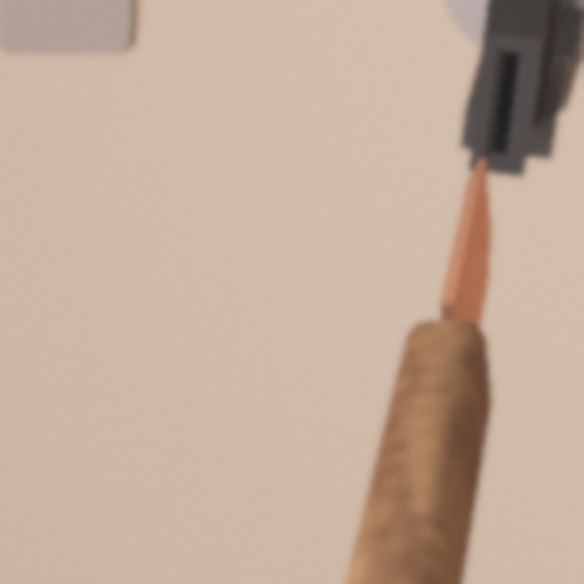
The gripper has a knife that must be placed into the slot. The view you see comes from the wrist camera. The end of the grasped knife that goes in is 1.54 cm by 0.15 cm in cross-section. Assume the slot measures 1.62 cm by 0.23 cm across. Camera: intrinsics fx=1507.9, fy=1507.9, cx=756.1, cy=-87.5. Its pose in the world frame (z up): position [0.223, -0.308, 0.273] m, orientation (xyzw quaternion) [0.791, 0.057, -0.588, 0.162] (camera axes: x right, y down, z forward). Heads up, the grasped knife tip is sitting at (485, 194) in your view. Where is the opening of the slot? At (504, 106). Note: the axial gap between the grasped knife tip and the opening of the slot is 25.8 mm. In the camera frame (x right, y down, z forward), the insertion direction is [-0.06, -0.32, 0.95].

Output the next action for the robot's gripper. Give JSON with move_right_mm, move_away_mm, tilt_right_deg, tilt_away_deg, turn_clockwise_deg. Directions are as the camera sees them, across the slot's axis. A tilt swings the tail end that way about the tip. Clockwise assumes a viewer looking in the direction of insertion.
{"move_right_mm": -0.1, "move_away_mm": 0.0, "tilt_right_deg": -1, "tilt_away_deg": -6, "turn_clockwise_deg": 10}
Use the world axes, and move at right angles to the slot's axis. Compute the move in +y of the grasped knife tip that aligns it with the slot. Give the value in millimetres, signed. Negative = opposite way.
0.0
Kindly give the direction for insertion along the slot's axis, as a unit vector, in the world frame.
[-0.97, 0.00, -0.25]
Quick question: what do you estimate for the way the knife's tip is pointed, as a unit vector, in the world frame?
[-0.96, 0.10, -0.27]
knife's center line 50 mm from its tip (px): (425, 490)
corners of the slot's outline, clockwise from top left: (503, 54), (519, 56), (506, 157), (490, 155)
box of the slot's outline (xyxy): [490, 54, 519, 157]
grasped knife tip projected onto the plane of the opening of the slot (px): (505, 106)
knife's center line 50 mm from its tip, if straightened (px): (429, 449)
